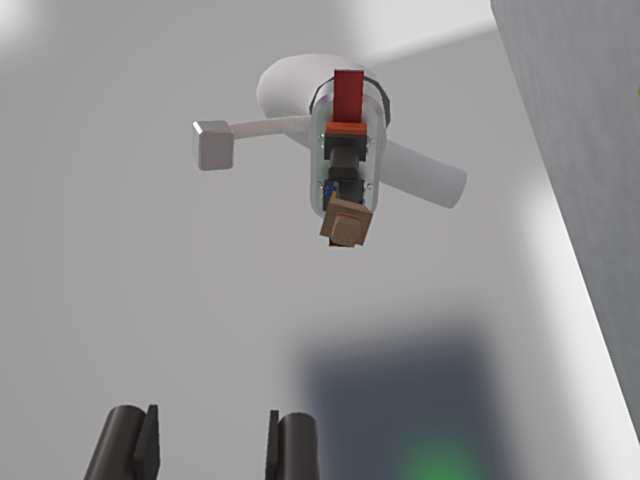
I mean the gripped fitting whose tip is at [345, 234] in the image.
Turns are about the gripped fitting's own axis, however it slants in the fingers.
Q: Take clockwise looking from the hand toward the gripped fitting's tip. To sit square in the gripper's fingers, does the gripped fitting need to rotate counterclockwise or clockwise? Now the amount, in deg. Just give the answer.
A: clockwise, 13°
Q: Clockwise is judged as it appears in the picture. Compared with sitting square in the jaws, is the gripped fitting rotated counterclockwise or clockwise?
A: clockwise
